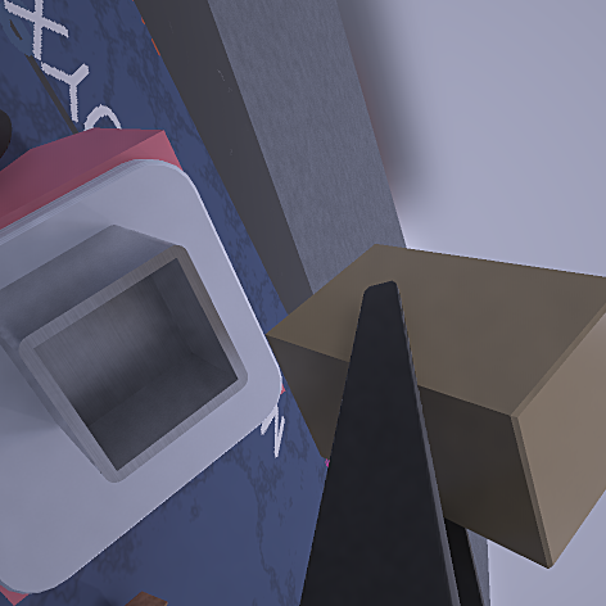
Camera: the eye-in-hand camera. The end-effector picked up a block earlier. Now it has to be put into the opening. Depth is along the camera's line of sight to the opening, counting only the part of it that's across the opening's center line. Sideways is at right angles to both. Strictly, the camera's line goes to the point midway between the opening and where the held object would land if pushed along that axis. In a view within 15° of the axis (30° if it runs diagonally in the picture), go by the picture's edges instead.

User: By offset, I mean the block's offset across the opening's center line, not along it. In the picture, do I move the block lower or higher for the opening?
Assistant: Move it lower in the picture.
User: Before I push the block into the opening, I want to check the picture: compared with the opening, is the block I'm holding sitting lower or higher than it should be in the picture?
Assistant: higher
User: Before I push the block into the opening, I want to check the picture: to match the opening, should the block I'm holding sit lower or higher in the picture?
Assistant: lower
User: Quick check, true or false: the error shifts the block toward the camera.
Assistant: False
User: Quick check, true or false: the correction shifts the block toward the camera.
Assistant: True
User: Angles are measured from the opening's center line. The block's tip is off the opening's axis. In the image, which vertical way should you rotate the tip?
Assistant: Up
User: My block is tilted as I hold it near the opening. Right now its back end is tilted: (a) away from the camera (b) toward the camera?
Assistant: a
